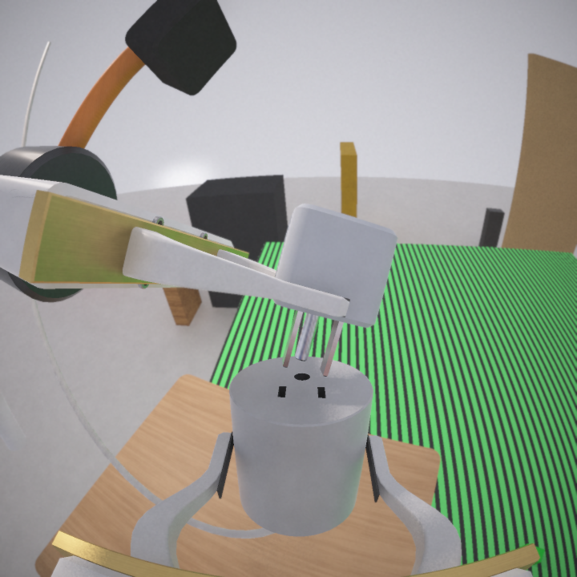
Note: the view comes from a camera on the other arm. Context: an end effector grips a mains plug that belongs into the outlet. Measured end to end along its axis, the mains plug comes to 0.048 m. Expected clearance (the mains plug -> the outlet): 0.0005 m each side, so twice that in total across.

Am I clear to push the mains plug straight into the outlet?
No. Tilt the mains plug's rear end 14° left and 9° to the near side, pivoting on its tip. Roll it 5° clockwise, as seen from its rear end. Then slide it straight in.

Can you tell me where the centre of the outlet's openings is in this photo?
(301, 384)

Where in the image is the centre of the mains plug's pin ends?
(302, 364)

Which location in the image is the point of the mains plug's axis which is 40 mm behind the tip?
(335, 245)

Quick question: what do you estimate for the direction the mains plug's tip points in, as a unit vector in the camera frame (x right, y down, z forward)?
[-0.26, 0.96, 0.06]

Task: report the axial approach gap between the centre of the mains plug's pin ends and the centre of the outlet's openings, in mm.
8 mm

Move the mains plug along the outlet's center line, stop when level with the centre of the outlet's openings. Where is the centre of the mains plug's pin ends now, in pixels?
(302, 384)

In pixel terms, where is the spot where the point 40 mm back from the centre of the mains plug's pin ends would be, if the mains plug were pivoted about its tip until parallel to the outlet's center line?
(304, 240)
